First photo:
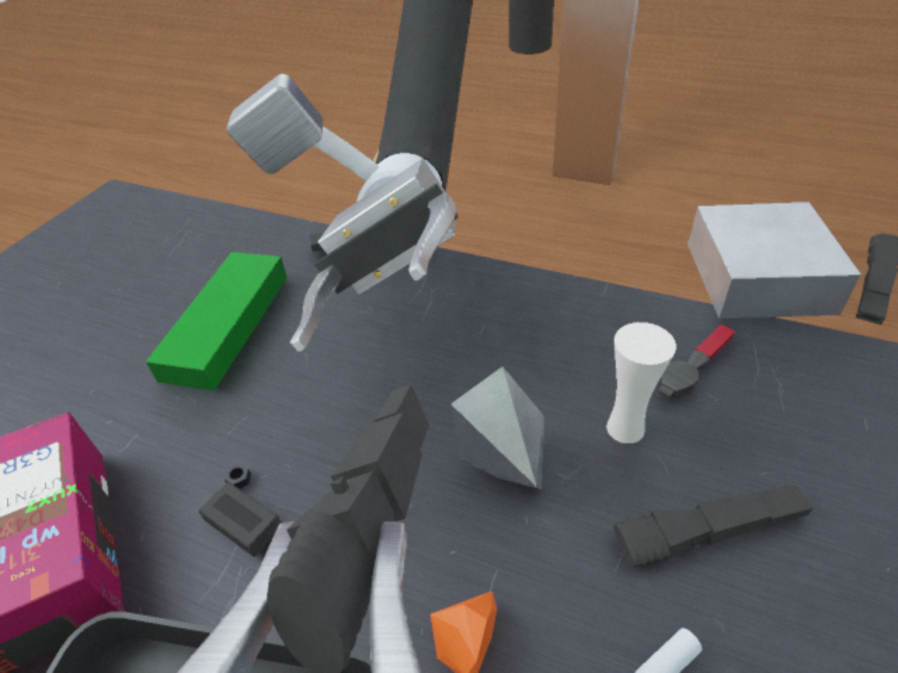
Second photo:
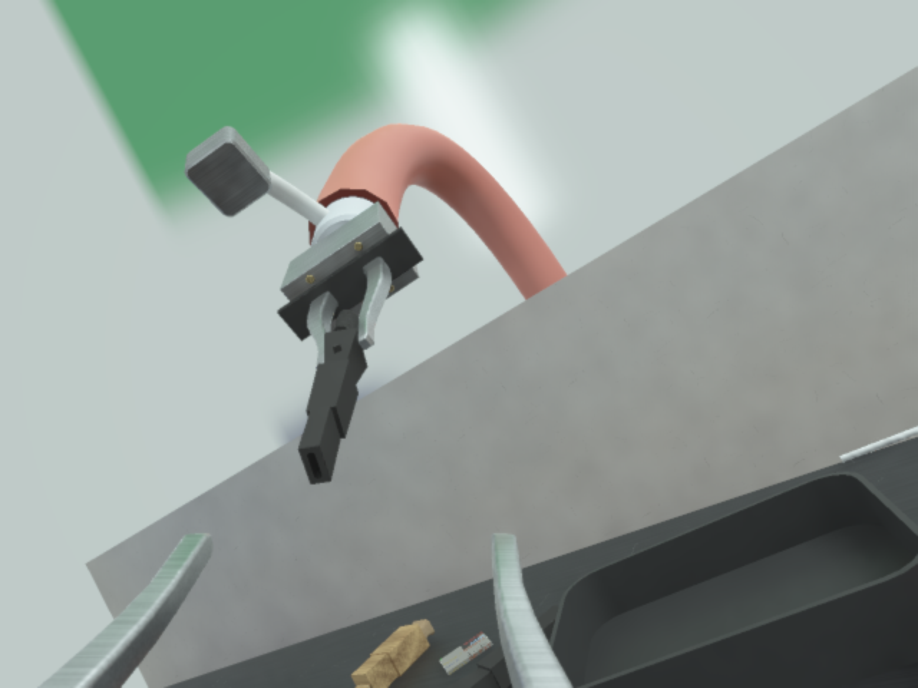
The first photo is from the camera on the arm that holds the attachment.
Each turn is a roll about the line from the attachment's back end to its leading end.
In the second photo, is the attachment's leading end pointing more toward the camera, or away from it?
Toward

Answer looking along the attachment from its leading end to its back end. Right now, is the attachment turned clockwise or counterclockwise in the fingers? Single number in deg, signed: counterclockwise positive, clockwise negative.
-23

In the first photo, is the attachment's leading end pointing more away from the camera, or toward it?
Away
